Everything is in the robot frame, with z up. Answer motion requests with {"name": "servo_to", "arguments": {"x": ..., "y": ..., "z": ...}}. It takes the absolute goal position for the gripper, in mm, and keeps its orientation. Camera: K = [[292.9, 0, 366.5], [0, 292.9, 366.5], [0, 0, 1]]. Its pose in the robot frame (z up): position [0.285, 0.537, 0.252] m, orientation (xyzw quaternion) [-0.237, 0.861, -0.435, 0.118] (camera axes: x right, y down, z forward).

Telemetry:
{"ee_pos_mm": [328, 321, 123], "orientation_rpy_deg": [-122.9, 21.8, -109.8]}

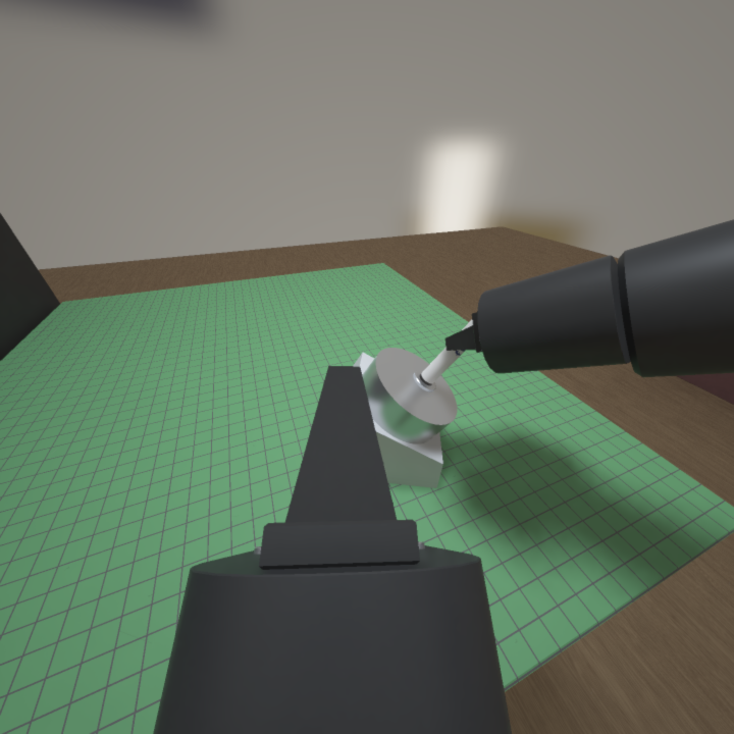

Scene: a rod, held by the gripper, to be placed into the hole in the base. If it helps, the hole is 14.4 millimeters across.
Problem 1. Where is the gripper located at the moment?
[328, 321, 123]
